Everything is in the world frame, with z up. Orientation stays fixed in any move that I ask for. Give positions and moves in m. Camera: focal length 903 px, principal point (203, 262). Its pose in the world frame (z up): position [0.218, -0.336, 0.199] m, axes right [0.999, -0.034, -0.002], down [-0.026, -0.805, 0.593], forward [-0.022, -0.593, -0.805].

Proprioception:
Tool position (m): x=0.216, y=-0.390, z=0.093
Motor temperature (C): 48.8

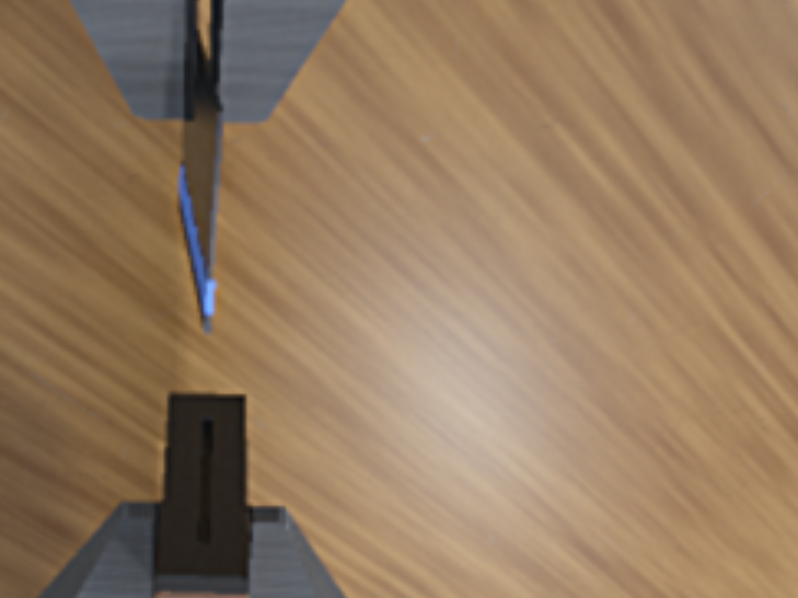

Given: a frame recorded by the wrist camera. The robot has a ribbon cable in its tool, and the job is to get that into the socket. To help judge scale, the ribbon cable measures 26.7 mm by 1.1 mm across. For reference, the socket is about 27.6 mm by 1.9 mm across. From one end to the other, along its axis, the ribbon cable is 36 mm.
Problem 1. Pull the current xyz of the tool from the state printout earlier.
x=0.216, y=-0.390, z=0.093
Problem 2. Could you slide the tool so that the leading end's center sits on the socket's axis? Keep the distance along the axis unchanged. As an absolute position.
x=0.220, y=-0.390, z=0.093
